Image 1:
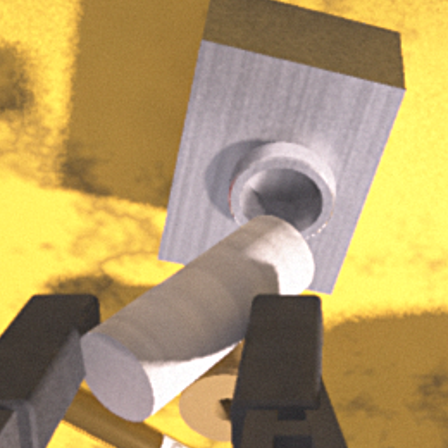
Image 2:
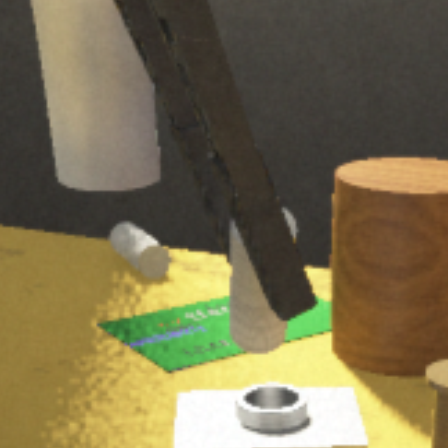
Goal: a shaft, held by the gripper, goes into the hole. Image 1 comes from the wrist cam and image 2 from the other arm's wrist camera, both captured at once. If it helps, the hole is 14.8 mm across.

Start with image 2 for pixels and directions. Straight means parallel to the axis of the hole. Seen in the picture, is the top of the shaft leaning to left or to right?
right

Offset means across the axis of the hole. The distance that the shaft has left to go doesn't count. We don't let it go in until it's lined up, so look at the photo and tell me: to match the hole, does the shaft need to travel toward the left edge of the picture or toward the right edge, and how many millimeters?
Toward the right edge, 3 mm

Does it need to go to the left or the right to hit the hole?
right

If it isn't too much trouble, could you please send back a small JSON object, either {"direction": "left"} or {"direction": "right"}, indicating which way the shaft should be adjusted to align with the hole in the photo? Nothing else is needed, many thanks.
{"direction": "right"}

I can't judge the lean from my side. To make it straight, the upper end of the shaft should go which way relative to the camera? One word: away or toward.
away

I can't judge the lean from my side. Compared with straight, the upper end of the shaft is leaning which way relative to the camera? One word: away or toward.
toward

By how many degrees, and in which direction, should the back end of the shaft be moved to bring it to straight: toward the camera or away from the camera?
34°, away from the camera

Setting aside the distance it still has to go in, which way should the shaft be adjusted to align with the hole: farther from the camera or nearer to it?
Farther

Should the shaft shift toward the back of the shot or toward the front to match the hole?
Toward the back
